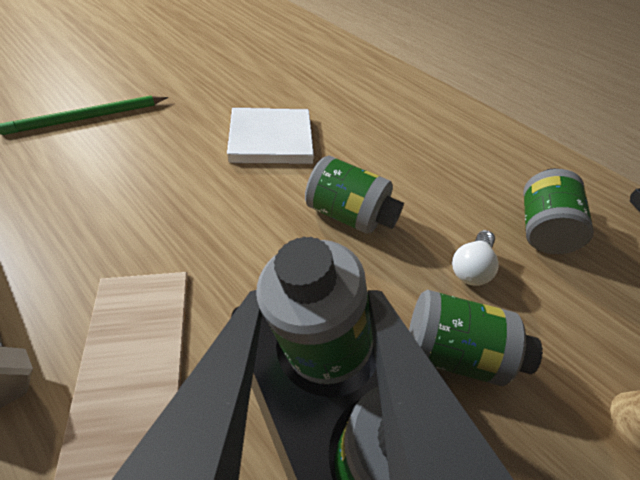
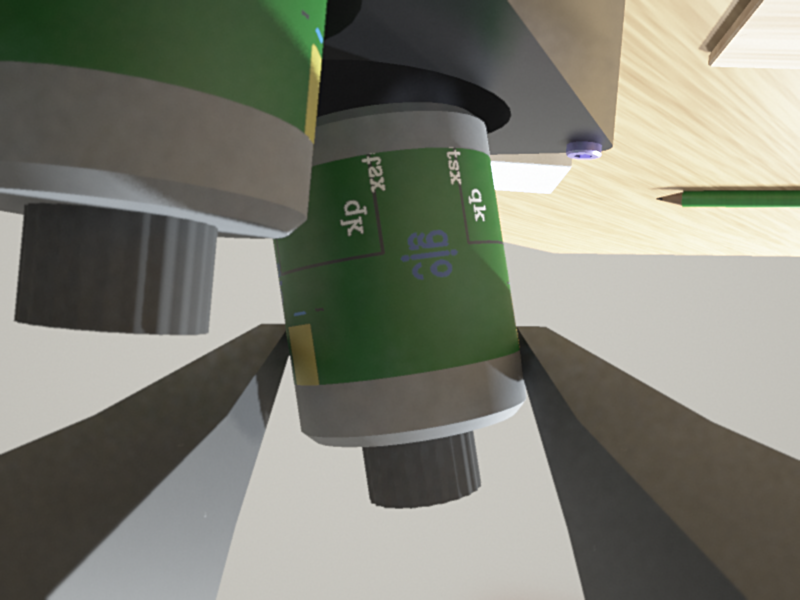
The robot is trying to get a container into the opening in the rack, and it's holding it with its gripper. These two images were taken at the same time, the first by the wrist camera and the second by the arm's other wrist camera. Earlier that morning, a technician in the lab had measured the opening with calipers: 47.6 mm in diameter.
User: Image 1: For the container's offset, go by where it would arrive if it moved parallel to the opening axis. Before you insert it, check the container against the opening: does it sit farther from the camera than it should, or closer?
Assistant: Closer

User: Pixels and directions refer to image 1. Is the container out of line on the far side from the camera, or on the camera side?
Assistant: On the camera side, 1.0 mm.

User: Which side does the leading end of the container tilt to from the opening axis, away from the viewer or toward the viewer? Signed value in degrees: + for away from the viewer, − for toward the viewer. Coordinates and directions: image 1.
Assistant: 3

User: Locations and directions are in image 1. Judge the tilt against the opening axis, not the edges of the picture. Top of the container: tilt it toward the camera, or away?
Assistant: Away

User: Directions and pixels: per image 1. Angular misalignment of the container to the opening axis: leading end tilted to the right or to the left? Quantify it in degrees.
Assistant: right, 13°
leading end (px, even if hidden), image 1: (329, 341)
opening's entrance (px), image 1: (328, 344)
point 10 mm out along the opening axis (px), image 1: (330, 334)
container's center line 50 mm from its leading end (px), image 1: (309, 280)
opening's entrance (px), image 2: (376, 108)
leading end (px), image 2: (372, 136)
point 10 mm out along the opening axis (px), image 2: (371, 164)
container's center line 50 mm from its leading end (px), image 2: (414, 419)
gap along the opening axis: 5.2 mm
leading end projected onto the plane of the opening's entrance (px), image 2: (374, 107)
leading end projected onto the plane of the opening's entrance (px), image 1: (328, 346)

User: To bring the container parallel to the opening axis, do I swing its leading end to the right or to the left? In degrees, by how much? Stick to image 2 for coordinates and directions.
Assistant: right, 13°

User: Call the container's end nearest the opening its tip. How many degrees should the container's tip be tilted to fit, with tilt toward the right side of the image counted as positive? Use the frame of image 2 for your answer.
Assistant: 13°
